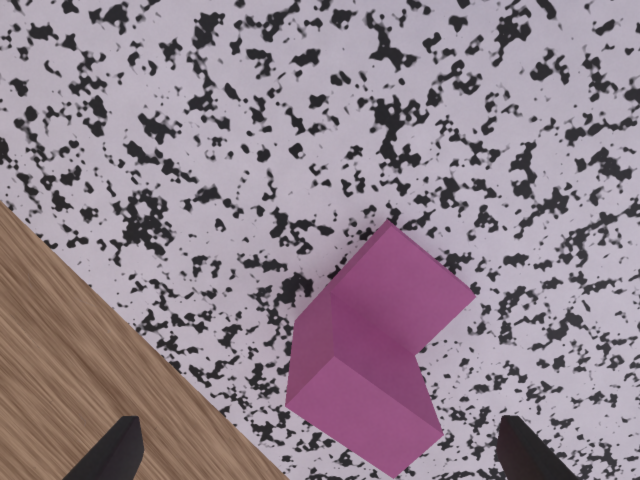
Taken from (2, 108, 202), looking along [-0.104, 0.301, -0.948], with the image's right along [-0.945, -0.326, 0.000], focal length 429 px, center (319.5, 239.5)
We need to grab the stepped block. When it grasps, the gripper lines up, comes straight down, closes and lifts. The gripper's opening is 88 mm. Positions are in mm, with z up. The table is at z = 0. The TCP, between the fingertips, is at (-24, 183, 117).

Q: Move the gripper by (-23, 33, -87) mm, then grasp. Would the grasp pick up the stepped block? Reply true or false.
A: true

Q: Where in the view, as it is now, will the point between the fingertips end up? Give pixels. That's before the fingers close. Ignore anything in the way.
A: (342, 362)

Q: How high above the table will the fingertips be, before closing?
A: 30 mm

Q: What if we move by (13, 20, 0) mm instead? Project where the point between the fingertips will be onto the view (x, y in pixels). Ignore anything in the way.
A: (247, 479)

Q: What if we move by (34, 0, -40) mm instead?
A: (222, 315)
